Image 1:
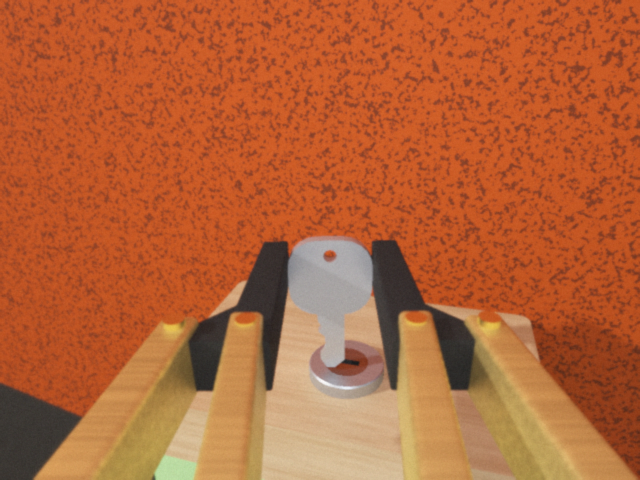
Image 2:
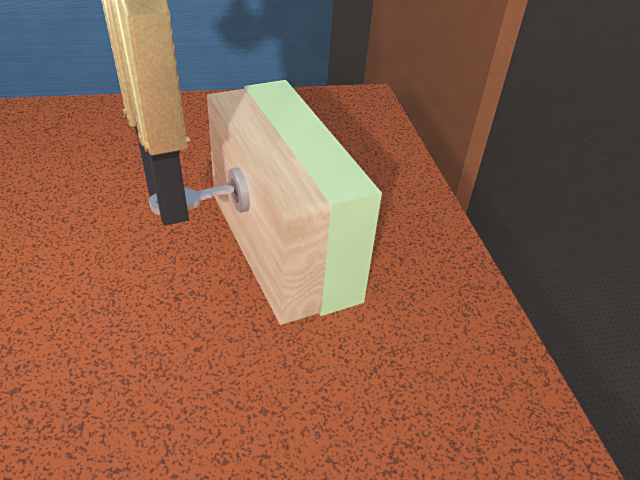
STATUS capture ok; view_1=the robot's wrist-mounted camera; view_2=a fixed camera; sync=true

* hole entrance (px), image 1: [346, 361]
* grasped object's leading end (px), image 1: [331, 364]
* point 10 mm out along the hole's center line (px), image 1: [346, 337]
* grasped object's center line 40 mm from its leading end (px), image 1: [330, 256]
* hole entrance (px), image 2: [234, 191]
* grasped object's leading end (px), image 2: [233, 188]
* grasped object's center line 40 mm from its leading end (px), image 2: [161, 203]
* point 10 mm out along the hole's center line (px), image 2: [217, 194]
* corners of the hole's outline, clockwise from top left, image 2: [232, 184], [237, 193], [237, 197], [232, 188]
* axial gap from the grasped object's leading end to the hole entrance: 2.0 mm
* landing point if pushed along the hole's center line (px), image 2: [236, 187]
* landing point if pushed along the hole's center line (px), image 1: [331, 369]

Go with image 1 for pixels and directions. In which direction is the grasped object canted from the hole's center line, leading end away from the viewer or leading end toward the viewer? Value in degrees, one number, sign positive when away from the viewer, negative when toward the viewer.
0

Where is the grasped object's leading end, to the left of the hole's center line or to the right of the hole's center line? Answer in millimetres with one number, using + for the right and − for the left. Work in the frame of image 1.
-5.2

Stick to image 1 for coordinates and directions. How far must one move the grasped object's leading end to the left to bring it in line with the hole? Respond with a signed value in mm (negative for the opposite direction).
-5.2

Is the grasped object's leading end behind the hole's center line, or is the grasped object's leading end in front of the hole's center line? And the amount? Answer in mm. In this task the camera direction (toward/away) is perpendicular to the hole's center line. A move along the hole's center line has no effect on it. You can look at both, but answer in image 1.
in front, 4.1 mm

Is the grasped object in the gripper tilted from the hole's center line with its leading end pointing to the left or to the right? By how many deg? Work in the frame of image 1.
0 degrees

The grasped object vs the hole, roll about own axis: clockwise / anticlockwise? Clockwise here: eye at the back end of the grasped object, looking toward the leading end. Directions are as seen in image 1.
anticlockwise

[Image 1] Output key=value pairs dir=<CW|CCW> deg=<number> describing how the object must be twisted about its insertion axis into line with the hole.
dir=CW deg=15

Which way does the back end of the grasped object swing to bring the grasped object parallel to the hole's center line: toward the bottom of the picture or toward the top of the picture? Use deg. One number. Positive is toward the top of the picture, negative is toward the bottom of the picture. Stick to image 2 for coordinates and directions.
0

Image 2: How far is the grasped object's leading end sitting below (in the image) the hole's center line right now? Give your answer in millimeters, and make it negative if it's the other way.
-1.6

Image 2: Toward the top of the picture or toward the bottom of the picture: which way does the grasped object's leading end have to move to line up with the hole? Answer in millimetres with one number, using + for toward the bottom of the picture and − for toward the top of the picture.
1.6
